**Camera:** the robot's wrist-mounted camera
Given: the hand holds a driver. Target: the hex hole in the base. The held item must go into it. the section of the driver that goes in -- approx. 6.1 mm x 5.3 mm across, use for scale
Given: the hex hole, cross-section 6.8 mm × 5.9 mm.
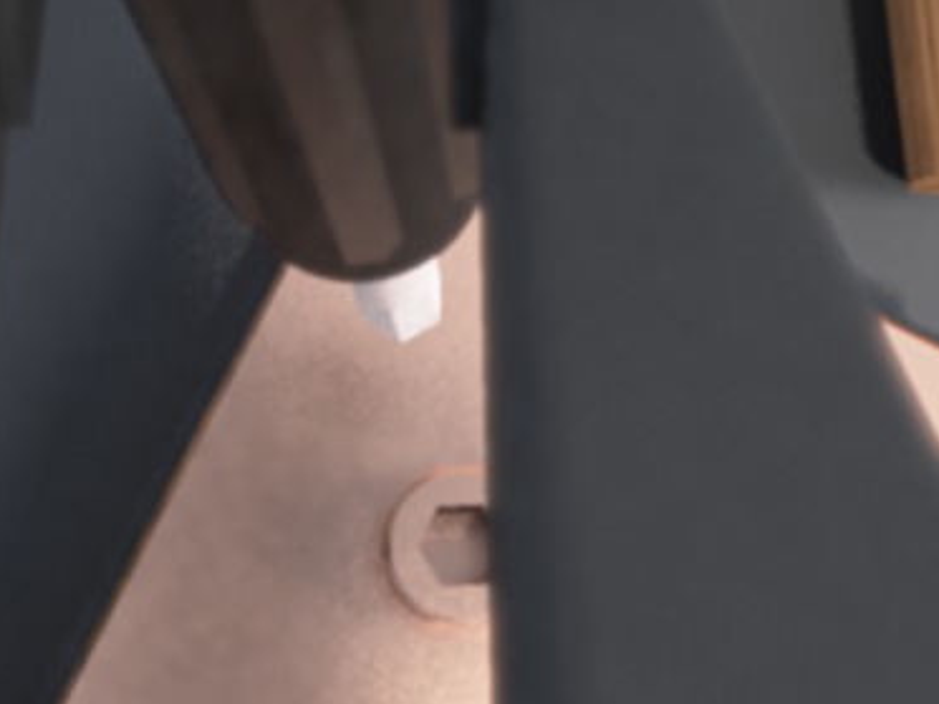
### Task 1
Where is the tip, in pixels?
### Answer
[402, 301]
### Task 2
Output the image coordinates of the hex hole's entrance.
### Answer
[462, 545]
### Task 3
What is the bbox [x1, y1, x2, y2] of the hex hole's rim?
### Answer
[419, 504, 505, 586]
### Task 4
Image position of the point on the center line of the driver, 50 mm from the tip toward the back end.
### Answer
[332, 64]
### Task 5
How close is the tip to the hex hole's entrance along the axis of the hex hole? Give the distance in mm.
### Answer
Unclear from nearly end-on: probably 0 to 19 mm. A side view would help.
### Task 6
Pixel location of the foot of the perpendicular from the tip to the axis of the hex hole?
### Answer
[483, 528]
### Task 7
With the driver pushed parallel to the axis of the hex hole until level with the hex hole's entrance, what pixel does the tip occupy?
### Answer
[387, 335]
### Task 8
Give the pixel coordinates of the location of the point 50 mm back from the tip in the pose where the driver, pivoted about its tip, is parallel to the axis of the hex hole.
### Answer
[470, 138]
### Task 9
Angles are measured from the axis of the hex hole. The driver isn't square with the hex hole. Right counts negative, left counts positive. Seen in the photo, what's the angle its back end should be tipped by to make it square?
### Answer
-8°
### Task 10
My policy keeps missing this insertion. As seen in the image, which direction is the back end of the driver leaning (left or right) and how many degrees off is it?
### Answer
Left, 8 degrees
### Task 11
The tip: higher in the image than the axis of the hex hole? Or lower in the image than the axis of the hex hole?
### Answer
higher
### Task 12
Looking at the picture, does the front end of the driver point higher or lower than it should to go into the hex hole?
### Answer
lower
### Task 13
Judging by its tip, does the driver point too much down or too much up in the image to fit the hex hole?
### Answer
down
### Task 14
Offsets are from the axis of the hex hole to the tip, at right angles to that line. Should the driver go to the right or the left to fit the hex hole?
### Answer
It should go to the right.
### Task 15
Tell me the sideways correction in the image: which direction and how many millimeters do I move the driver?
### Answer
Right, 5.6 mm
